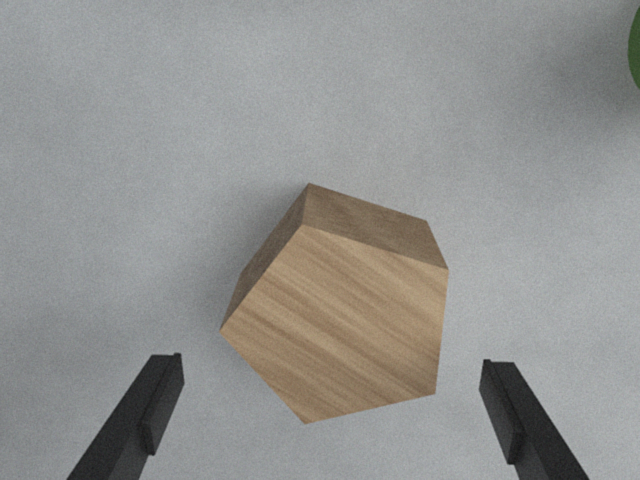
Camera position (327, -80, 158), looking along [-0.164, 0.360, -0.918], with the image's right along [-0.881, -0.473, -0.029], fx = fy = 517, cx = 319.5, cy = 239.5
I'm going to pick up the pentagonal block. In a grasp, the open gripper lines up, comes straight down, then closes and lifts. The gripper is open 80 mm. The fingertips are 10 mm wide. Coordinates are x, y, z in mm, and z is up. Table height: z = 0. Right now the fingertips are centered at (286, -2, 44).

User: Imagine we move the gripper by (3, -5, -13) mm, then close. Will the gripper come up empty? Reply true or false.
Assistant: false
